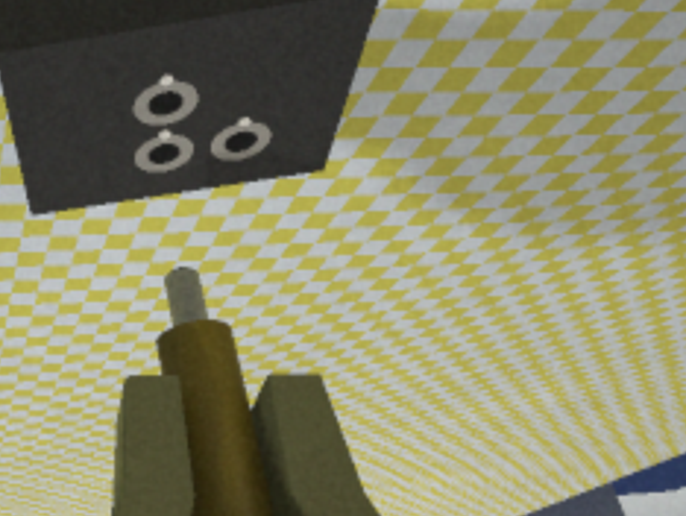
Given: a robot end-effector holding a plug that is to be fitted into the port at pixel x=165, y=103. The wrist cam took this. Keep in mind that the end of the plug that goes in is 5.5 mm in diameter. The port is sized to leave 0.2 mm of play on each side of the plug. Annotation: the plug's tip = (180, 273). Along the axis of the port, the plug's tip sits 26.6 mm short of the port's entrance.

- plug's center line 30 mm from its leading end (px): (219, 459)
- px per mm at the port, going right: 6.4
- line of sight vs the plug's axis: 62.3 degrees
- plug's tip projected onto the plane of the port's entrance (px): (152, 137)

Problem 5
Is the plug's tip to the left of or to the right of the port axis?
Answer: left

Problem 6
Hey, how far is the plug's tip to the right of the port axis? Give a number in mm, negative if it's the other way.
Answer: -3.2

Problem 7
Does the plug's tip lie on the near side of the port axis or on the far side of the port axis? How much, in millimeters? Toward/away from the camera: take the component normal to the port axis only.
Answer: far side, 7.9 mm

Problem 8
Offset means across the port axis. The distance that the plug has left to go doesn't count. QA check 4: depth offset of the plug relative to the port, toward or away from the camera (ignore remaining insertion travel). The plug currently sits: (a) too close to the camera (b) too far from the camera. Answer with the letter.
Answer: b
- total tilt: 0.0 degrees
